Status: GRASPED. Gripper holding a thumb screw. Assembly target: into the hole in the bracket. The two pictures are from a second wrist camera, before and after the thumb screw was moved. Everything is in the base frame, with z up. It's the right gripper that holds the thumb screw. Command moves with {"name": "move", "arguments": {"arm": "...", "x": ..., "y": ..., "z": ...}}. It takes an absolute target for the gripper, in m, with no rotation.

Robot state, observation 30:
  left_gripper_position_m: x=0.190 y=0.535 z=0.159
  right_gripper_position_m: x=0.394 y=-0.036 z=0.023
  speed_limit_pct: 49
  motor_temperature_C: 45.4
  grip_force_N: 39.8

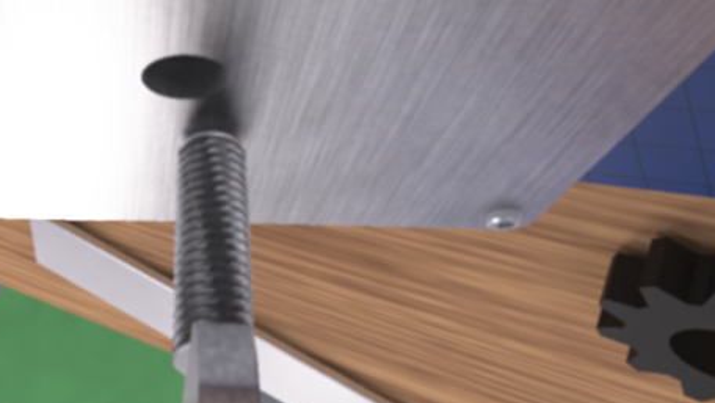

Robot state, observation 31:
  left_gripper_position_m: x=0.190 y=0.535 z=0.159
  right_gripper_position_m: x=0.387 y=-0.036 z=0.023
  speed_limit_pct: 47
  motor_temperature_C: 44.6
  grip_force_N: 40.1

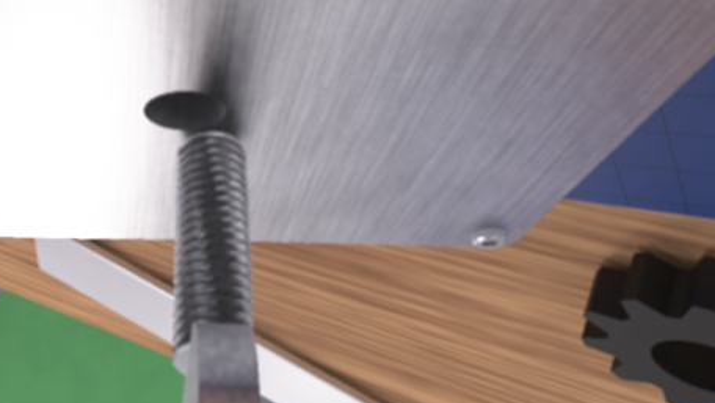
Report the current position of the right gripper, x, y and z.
x=0.387 y=-0.036 z=0.023

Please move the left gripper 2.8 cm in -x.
{"name": "move", "arguments": {"arm": "left", "x": 0.162, "y": 0.535, "z": 0.159}}
